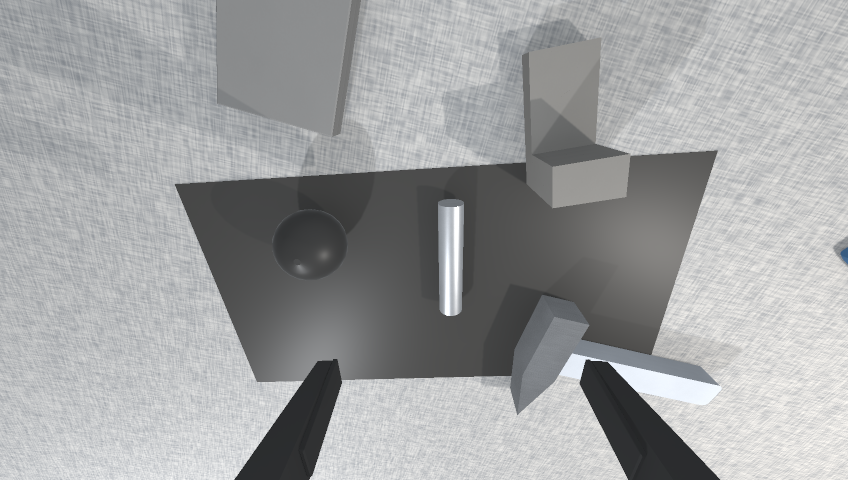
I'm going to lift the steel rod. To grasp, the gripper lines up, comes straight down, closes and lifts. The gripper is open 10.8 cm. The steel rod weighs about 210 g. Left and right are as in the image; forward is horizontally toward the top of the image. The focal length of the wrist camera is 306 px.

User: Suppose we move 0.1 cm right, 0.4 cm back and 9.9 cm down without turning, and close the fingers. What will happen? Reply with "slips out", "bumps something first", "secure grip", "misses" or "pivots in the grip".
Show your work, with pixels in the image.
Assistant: Open fingertips: (378, 268) and (523, 267)
Their height above the table: 2.4 cm
Way in: clear.
Between the pads: nothing. They close 0.5 cm short of it.
Answer: misses

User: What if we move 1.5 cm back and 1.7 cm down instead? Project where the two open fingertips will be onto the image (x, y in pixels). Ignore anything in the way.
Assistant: (352, 365) and (560, 365)

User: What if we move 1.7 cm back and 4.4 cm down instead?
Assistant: (363, 331) and (543, 331)

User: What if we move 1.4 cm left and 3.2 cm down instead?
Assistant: (331, 323) and (529, 322)
